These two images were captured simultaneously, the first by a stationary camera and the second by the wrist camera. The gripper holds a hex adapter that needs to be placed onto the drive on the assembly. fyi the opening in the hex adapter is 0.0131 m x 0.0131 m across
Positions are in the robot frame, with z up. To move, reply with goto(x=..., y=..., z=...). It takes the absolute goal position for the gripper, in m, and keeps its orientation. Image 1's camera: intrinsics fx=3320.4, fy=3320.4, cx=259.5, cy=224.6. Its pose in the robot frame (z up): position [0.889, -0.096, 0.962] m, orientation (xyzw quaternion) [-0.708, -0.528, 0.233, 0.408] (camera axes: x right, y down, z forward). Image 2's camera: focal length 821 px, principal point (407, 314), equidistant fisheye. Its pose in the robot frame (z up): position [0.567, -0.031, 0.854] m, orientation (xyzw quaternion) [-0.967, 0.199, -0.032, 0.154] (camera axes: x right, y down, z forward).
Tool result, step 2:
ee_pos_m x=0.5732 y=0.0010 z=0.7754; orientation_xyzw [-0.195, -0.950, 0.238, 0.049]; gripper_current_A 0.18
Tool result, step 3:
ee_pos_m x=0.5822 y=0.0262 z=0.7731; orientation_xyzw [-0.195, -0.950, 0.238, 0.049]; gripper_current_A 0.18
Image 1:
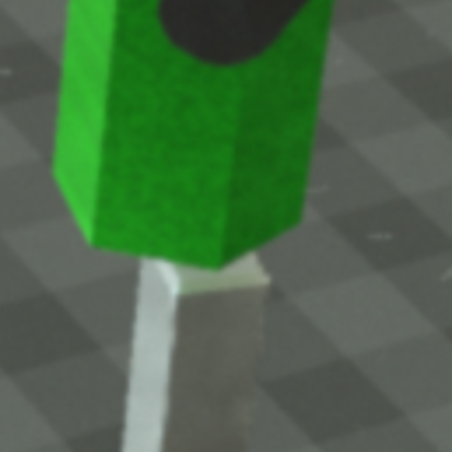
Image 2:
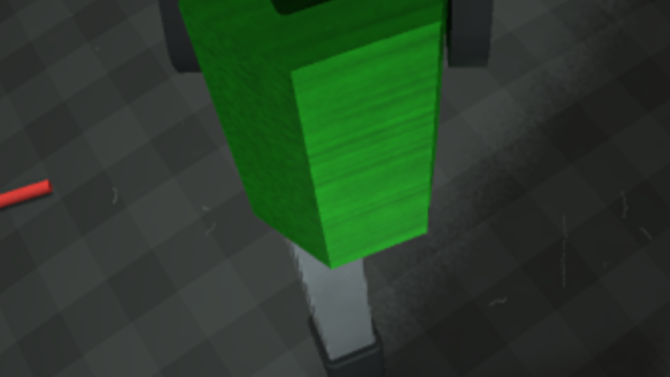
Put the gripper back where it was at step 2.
goto(x=0.5732, y=0.0010, z=0.7754)
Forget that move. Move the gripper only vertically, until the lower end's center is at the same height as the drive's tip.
goto(x=0.5822, y=0.0262, z=0.7611)
